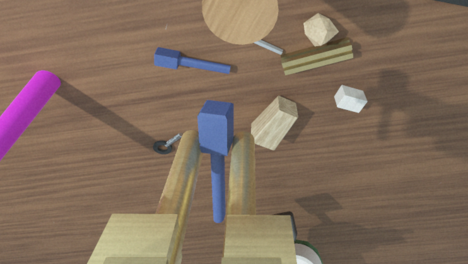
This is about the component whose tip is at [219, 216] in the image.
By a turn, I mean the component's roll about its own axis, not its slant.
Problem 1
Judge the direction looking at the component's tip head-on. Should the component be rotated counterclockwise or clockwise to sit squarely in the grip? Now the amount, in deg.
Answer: Clockwise, 10°
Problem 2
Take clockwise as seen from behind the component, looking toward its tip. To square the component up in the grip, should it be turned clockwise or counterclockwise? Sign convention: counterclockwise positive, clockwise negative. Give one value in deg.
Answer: 10
